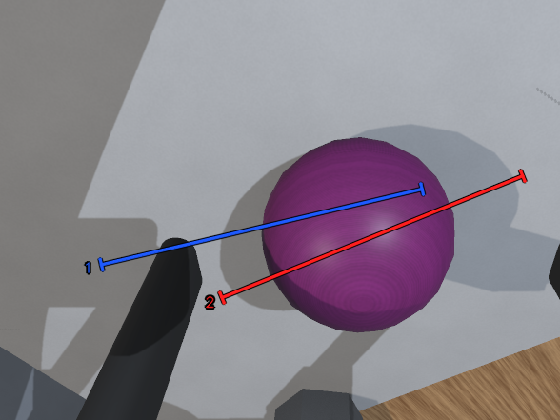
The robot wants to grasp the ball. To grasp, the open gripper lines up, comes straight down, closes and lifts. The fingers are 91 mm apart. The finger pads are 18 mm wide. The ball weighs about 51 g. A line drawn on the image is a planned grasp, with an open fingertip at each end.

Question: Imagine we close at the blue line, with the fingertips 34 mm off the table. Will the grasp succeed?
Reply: No.
